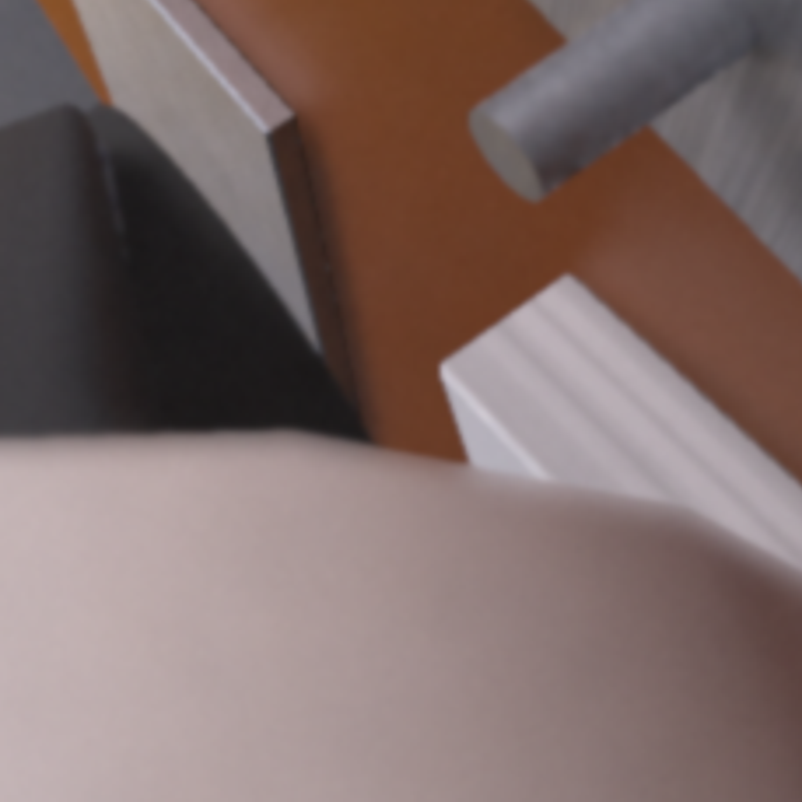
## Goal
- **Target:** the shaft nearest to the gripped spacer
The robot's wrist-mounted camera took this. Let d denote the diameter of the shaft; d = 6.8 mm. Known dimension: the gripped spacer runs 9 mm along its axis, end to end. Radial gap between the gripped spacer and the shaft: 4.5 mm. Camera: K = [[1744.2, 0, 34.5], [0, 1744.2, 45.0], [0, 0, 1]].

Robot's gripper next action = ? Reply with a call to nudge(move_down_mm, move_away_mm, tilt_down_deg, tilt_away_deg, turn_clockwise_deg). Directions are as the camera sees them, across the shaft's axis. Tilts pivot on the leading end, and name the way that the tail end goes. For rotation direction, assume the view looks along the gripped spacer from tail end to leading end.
nudge(1.0, -0.8, 0, 0, 0)
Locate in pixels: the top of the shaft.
(504, 155)
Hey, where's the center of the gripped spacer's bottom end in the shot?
(246, 316)
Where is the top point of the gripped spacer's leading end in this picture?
(98, 105)
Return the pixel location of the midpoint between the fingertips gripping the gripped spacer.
(150, 328)
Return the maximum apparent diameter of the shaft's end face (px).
112
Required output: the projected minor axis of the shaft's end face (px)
33
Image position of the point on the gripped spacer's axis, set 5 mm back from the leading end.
(179, 363)
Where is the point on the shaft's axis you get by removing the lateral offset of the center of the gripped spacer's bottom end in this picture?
(257, 328)
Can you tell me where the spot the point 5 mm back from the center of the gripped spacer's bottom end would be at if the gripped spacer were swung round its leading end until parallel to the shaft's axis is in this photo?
(179, 362)
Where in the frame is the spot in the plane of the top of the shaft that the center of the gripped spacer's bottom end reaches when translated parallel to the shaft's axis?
(491, 145)
